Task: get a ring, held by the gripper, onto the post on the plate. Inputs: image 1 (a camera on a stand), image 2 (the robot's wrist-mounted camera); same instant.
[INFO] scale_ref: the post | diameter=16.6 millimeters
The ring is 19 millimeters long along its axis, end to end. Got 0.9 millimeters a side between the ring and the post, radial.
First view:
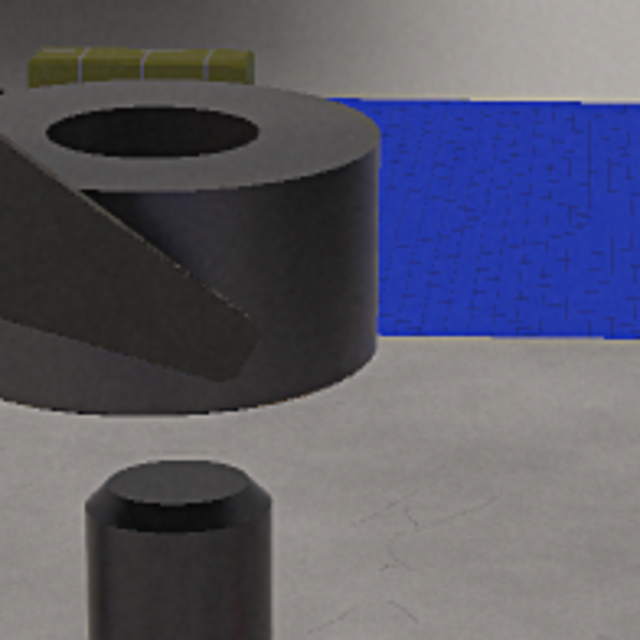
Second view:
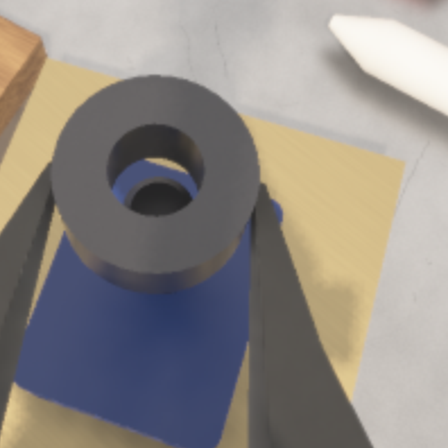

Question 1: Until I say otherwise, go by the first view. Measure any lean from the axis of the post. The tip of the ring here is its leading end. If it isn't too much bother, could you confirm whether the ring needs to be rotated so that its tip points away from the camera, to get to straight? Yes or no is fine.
No
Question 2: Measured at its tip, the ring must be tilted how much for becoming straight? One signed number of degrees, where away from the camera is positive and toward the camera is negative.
-2.3°
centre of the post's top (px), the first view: (178, 481)
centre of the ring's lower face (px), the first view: (155, 344)
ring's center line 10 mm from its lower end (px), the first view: (154, 234)
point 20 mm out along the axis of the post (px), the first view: (175, 262)
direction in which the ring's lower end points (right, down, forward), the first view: [-0.03, 0.96, 0.27]
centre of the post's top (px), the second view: (158, 209)
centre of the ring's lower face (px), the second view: (154, 199)
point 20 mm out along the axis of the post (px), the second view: (155, 180)
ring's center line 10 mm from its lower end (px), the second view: (155, 184)
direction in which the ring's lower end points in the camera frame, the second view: [0.00, 0.41, 0.91]
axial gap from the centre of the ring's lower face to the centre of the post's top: 12.7 mm
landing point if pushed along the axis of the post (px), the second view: (156, 216)
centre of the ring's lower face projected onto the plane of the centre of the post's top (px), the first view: (157, 482)
